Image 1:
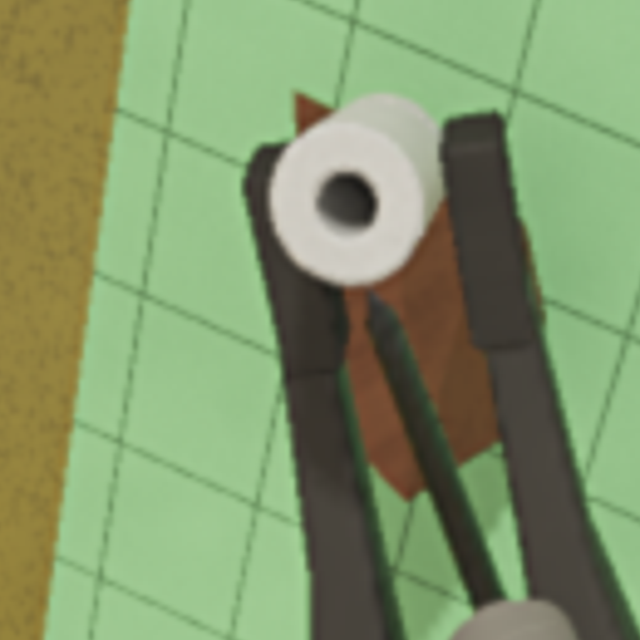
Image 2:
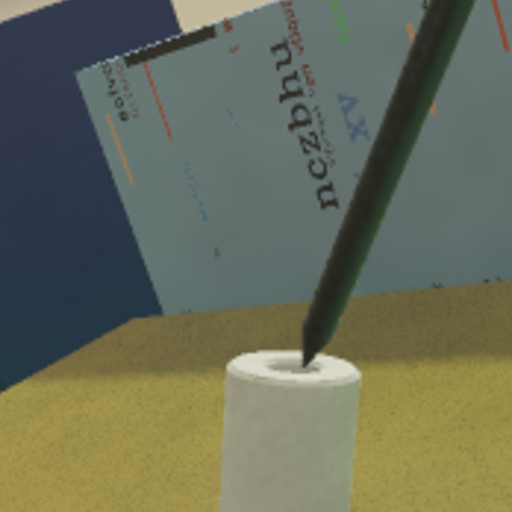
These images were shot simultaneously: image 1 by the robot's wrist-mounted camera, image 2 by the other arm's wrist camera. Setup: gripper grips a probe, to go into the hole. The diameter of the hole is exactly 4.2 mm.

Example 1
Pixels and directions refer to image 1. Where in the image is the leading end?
[369, 290]
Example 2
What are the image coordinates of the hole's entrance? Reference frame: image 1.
[346, 205]
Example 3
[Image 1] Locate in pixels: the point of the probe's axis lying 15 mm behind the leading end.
[425, 436]
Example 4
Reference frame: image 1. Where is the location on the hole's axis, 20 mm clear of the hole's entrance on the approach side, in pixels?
[310, 244]
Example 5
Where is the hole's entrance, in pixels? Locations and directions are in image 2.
[293, 365]
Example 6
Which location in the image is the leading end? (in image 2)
[303, 366]
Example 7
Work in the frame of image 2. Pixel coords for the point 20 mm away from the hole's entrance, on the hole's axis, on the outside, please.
[312, 88]
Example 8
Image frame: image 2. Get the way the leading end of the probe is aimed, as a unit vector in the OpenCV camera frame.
[-0.20, 0.62, 0.76]
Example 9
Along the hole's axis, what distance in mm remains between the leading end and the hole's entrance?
1.2 mm
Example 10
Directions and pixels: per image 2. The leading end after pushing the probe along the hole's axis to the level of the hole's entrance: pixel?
[302, 382]
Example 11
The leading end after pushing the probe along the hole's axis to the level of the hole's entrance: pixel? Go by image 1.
[371, 287]
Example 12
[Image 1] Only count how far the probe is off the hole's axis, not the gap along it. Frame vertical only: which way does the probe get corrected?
Toward the top
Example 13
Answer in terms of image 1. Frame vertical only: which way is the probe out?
Toward the bottom
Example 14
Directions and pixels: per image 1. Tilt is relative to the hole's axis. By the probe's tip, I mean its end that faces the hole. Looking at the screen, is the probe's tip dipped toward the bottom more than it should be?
No
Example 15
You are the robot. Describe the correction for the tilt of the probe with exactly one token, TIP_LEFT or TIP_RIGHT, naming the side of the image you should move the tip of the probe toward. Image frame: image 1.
TIP_RIGHT
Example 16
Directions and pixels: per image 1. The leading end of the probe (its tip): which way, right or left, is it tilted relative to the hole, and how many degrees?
Left, 17°
